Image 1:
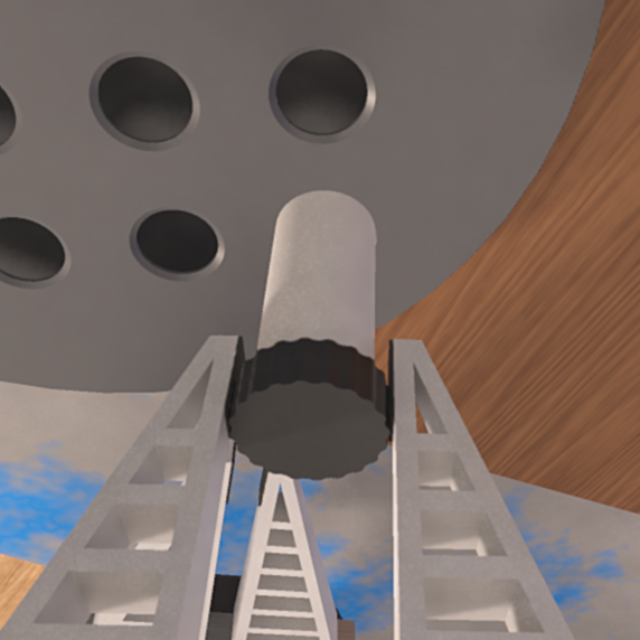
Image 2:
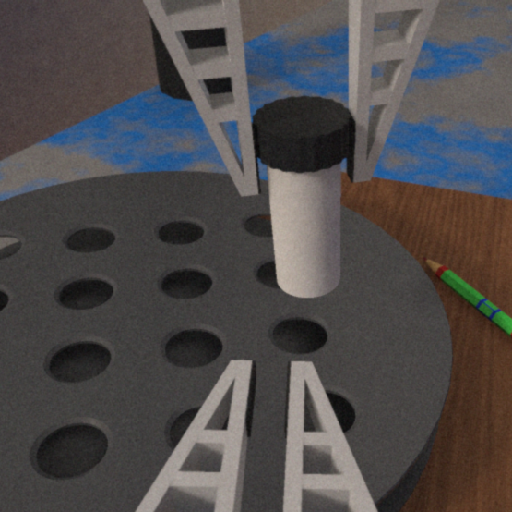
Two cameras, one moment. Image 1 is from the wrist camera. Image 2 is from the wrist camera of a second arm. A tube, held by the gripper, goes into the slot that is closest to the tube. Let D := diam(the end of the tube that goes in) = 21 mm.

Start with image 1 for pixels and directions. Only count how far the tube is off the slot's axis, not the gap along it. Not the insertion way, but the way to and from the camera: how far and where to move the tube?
12.9 mm closer to the camera

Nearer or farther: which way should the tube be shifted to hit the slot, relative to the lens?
Nearer

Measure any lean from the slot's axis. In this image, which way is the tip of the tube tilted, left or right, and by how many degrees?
Right, 4 degrees
